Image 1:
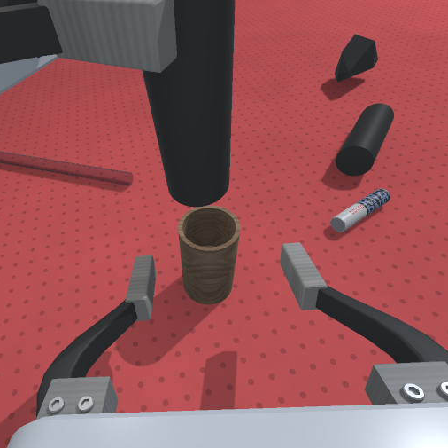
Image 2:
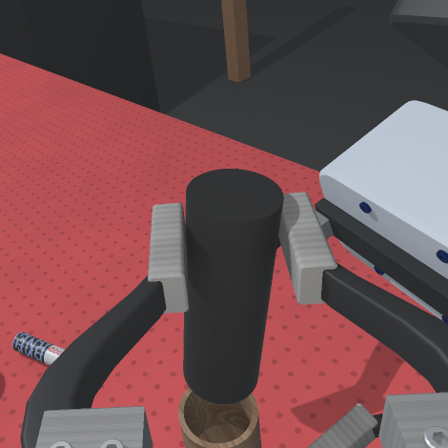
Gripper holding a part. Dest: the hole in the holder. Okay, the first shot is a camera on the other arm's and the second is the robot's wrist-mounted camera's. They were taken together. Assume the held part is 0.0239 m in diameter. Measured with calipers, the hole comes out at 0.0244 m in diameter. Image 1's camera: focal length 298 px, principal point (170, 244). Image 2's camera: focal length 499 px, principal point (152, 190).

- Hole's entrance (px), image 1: (208, 226)
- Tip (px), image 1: (198, 182)
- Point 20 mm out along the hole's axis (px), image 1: (209, 192)
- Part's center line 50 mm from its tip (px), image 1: (184, 42)
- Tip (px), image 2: (220, 370)
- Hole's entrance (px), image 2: (217, 410)
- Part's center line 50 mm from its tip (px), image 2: (229, 249)
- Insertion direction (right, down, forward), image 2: [0.17, 0.83, 0.53]
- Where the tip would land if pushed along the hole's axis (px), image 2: (227, 418)
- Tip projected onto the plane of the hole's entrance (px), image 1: (198, 228)
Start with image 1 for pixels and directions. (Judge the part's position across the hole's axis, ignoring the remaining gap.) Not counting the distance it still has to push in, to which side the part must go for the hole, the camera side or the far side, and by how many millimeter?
To the far side, 1.4 mm.
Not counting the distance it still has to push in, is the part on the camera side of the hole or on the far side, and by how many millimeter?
On the camera side, 1.4 mm.
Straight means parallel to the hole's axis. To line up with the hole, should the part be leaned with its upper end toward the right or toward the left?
Its upper end should be leaned toward the right.
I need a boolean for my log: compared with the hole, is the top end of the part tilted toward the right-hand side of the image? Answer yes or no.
no
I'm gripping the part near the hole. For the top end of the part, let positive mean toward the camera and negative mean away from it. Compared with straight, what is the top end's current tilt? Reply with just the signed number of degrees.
8
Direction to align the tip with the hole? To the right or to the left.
Right
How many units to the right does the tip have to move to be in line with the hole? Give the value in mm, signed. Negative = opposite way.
4.5
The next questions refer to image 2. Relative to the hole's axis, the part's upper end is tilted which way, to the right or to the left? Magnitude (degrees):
Right, 8°
